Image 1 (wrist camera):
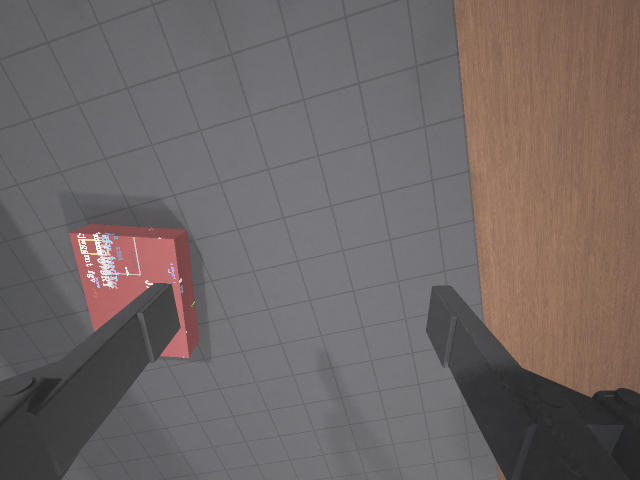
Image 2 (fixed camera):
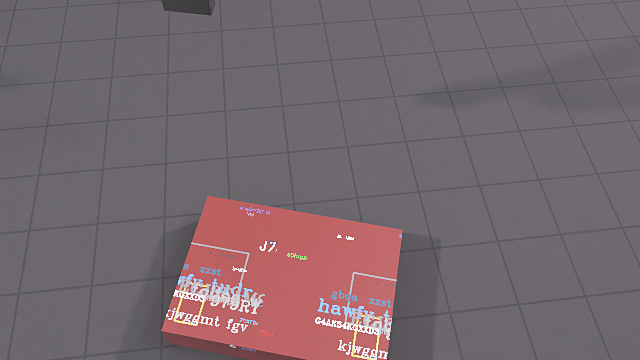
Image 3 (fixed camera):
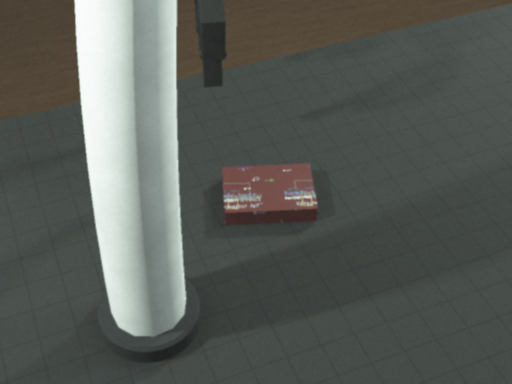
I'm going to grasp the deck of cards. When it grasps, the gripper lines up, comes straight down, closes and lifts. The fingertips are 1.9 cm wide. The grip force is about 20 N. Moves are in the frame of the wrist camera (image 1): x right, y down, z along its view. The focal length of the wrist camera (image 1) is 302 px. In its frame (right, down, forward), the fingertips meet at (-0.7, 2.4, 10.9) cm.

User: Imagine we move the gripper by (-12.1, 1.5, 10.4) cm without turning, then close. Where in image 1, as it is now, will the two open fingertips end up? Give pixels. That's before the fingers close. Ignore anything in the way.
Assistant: (75, 295) and (202, 296)

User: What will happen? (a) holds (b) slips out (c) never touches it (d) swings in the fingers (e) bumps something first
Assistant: a
